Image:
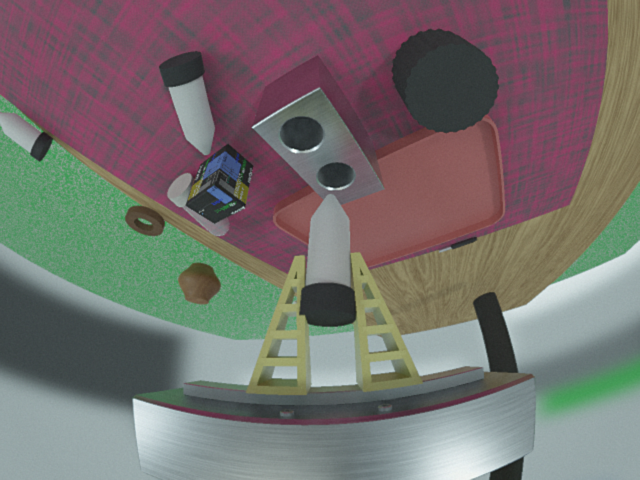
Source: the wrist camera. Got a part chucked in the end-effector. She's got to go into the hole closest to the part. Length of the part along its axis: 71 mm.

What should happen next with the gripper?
Tilt the part's tail end 4° to the right and 5° further from the camera, pivoting on its tip. Shift the part 3.8 mm to the right and 9.7 mm nearer to the camera. Then slide it straight in.
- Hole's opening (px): (335, 176)
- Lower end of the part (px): (330, 197)
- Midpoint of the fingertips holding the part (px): (327, 257)
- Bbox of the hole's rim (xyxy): [317, 163, 354, 189]
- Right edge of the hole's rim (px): (354, 175)
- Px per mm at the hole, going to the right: 1.8
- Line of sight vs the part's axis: 45°
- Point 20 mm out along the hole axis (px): (338, 204)
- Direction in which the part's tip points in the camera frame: [0.05, -0.82, 0.57]

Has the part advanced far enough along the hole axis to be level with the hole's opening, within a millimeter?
No
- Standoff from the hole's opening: 6.6 mm
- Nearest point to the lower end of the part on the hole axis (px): (336, 185)
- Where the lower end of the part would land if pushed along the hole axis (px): (330, 188)
